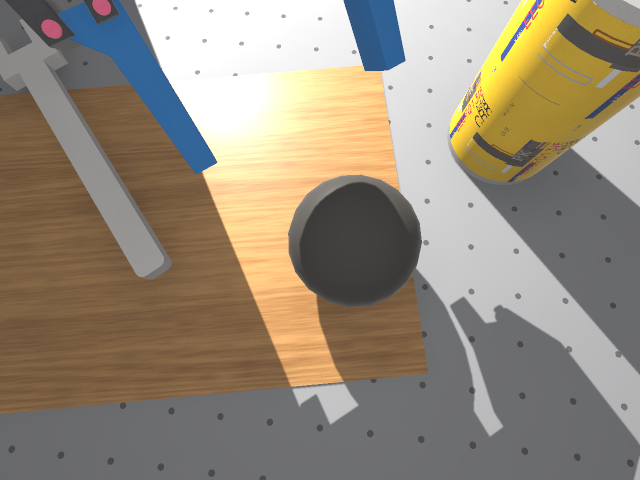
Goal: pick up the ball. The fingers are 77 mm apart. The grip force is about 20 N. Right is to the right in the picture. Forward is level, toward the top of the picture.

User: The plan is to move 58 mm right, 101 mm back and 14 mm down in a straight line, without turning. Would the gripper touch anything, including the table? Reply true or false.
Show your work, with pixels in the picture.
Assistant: Path of the gripper's tip: [297, 112] to [450, 367]
Height above the table: 83 mm to 69 mm
Nothing is in the way.
Answer: false
